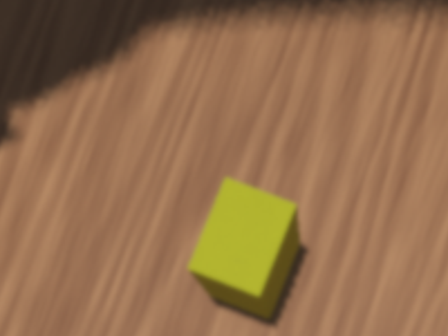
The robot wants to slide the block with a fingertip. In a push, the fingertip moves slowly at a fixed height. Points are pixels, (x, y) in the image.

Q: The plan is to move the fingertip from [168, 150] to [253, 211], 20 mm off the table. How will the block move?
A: It slides, and turns clockwise by about 35° (seen from above).

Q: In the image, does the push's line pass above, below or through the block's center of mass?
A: Above it

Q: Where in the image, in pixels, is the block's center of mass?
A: [249, 254]
